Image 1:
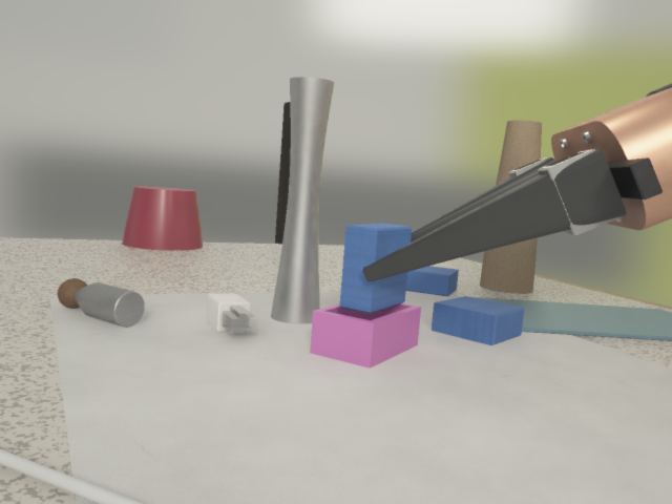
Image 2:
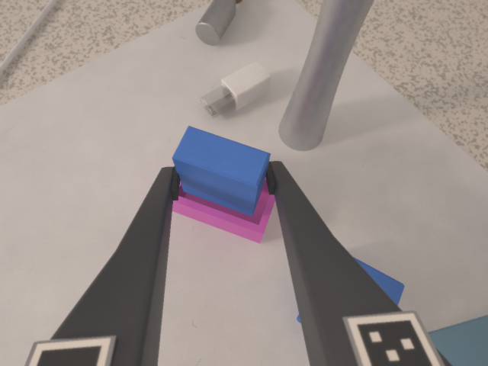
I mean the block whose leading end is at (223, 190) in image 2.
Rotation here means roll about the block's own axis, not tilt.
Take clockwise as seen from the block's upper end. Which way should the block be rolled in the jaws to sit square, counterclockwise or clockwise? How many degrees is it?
25° counterclockwise

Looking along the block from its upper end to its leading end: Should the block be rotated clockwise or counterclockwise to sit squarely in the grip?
Counterclockwise

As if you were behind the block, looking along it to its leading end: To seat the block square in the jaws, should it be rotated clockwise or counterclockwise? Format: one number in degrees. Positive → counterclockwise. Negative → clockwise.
25
